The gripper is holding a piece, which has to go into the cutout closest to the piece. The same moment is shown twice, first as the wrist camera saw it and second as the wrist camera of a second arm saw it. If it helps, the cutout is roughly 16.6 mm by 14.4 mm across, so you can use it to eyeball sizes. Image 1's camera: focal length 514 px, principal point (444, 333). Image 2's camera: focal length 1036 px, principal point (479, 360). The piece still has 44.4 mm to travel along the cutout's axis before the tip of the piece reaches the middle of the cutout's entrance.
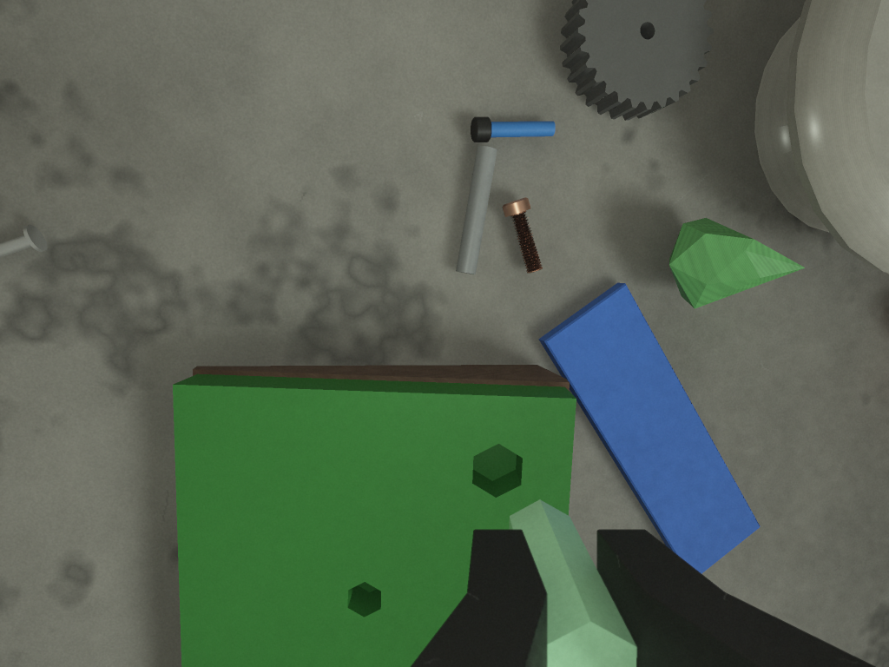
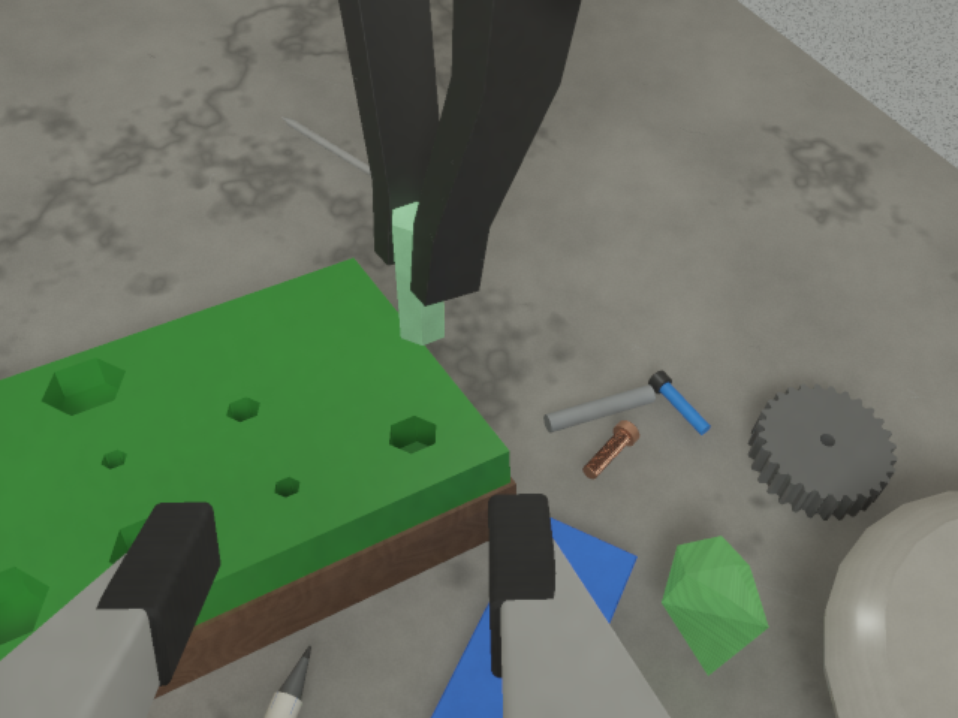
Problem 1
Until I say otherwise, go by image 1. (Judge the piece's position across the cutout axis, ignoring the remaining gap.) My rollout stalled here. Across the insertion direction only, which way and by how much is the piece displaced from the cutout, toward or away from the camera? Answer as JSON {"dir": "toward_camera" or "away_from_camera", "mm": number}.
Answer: {"dir": "toward_camera", "mm": 3.3}
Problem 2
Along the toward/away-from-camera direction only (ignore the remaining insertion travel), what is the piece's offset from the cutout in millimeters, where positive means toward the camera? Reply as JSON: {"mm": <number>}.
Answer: {"mm": 3.3}
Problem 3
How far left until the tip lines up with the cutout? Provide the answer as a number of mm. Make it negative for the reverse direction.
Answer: 5.4
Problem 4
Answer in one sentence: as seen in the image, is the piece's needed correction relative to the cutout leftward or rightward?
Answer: Its needed correction is leftward.
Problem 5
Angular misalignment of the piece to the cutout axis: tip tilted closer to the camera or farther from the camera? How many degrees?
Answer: farther, 1°
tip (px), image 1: (539, 532)
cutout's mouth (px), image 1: (497, 470)
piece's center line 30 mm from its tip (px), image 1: (574, 630)
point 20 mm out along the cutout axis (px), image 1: (505, 501)
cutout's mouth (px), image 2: (412, 434)
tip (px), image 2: (423, 329)
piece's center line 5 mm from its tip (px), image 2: (422, 315)
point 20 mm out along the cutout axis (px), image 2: (408, 388)
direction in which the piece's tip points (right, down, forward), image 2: [0.01, 0.75, 0.66]
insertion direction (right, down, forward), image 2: [0.03, 0.74, 0.67]
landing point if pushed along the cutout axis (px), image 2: (432, 436)
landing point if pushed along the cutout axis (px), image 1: (512, 455)
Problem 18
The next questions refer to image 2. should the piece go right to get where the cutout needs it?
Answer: no
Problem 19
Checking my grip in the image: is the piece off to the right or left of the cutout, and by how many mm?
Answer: Right, 6.0 mm
